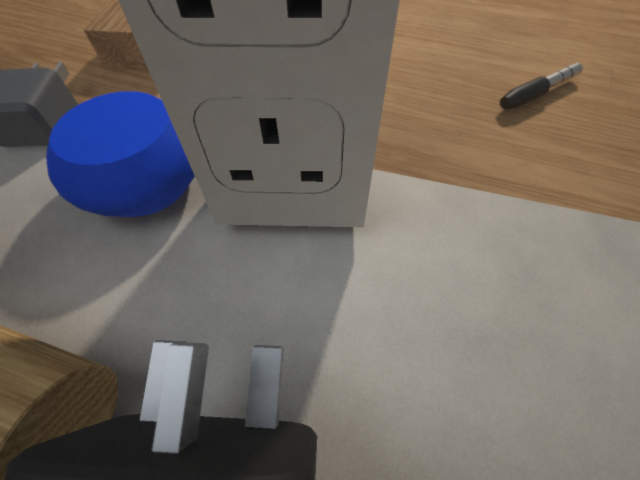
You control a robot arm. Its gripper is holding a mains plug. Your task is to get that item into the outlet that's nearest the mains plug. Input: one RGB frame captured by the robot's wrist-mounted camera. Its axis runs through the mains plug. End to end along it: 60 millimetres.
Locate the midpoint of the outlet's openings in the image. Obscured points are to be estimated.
(272, 152)

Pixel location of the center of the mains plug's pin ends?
(205, 342)

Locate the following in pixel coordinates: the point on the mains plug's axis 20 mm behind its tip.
(190, 457)

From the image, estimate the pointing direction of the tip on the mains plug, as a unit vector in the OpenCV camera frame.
[0.05, -0.96, 0.28]

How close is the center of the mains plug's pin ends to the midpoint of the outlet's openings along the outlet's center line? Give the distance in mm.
56 mm

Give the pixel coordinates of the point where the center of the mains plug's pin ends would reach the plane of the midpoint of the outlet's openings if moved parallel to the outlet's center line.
(247, 148)

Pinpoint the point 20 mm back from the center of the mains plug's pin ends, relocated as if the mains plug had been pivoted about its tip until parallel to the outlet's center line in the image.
(179, 462)

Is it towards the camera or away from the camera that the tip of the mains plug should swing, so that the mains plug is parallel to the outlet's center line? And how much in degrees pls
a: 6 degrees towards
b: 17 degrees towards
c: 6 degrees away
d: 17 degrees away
d

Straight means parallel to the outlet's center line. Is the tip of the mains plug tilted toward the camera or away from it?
toward

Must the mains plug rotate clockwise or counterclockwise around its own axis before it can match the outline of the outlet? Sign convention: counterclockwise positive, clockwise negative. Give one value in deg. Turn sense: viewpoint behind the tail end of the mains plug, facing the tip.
0
